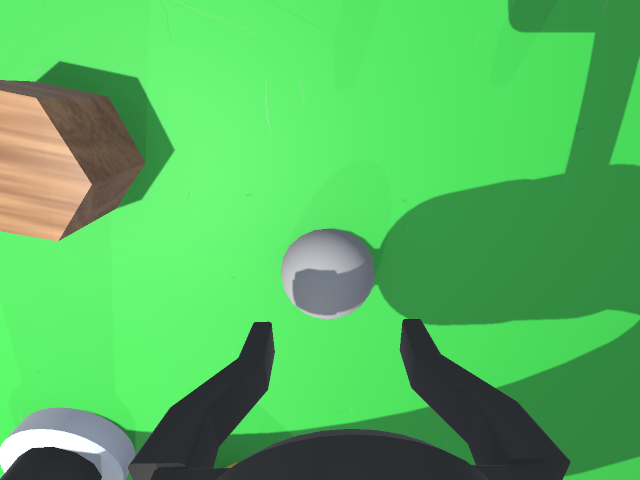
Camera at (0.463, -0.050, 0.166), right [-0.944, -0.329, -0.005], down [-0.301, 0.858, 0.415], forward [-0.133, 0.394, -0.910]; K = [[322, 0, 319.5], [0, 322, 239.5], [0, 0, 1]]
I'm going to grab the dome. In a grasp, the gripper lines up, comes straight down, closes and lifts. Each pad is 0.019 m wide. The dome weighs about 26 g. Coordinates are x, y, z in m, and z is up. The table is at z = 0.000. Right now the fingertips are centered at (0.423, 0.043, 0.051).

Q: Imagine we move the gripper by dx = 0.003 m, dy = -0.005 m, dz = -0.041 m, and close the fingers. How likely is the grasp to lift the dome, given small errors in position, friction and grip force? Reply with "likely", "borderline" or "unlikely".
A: borderline

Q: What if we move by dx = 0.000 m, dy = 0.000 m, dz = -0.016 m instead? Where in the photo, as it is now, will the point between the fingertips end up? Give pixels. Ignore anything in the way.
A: (335, 314)

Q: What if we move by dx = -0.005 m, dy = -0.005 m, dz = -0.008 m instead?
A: (351, 320)

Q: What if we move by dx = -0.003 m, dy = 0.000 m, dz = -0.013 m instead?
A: (341, 320)

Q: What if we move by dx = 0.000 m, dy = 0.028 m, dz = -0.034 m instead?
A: (317, 331)

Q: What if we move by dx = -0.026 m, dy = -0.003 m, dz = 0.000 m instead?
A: (393, 346)

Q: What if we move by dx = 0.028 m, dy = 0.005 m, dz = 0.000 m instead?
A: (273, 329)

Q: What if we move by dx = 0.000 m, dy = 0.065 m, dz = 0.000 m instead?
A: (294, 426)
